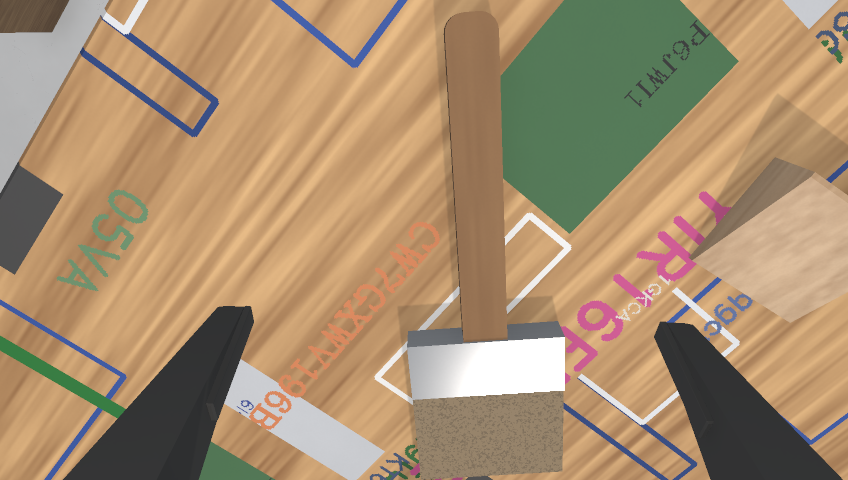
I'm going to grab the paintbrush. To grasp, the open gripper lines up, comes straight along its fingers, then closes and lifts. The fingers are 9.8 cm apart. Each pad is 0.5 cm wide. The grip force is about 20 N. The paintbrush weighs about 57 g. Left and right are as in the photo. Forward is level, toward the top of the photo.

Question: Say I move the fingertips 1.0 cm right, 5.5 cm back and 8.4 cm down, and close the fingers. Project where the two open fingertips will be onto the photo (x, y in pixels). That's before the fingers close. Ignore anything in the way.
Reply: [349, 332] and [581, 341]

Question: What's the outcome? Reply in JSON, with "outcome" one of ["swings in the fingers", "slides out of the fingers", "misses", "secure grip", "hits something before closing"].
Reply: {"outcome": "secure grip"}
